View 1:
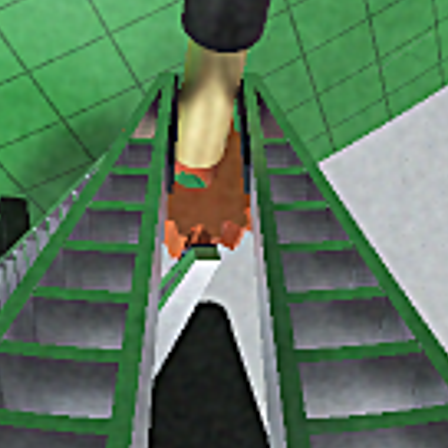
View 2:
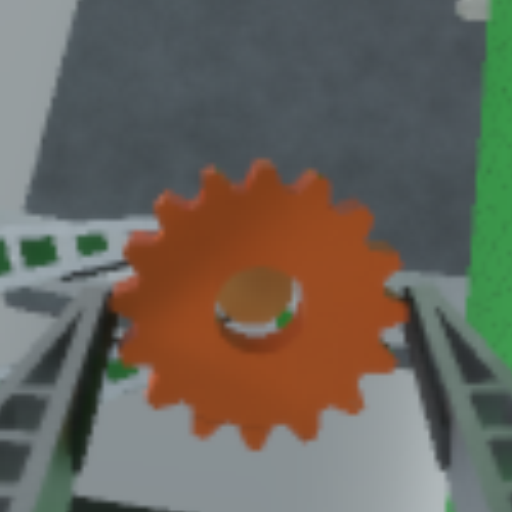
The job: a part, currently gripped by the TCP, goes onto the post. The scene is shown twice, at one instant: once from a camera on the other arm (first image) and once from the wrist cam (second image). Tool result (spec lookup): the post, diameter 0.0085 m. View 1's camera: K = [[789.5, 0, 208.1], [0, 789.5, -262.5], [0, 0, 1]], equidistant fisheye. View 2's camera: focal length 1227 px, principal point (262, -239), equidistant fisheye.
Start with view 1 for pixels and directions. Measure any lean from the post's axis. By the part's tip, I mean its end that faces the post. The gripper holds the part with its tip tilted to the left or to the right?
The tip is tilted to the right.
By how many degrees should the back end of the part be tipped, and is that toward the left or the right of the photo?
3.8°, toward the right.
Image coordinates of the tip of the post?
(197, 147)
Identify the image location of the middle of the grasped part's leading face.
(193, 167)
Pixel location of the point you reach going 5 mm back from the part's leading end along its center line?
(188, 181)
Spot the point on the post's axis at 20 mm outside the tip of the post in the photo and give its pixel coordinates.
(185, 205)
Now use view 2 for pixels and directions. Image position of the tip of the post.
(253, 287)
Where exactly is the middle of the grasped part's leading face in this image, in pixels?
(256, 294)
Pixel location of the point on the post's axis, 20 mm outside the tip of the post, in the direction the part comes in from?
(260, 311)
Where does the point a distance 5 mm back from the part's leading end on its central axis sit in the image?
(258, 303)
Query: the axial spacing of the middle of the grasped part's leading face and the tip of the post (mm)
6 mm
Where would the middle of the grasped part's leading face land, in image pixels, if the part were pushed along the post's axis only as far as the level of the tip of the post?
(254, 287)
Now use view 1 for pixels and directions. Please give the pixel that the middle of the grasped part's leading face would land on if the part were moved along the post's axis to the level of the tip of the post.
(197, 147)
